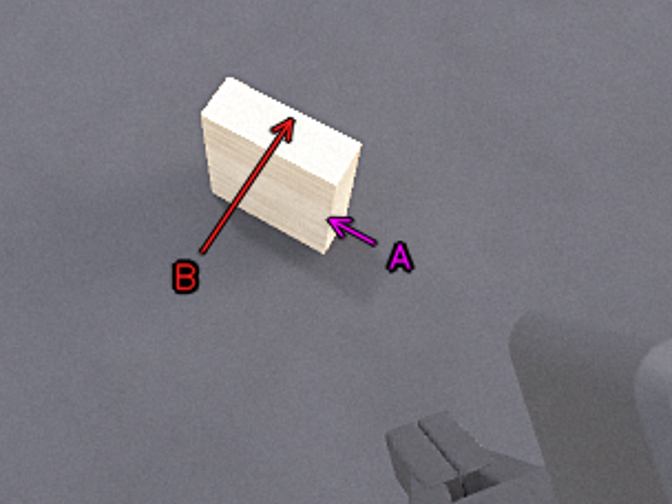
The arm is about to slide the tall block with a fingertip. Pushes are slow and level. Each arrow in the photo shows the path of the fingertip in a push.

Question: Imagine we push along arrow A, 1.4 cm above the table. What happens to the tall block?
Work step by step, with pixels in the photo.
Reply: The push goes from (373, 243) to (330, 219).
In the photo, it goes mostly left.
The center of mass is at (279, 170). Projected to the push's height, it's at (278, 191).
The push's line passes through the center of mass.
Pushing left, through the center of mass, slides it with almost no turn.
Answer: It slides along with almost no turn.
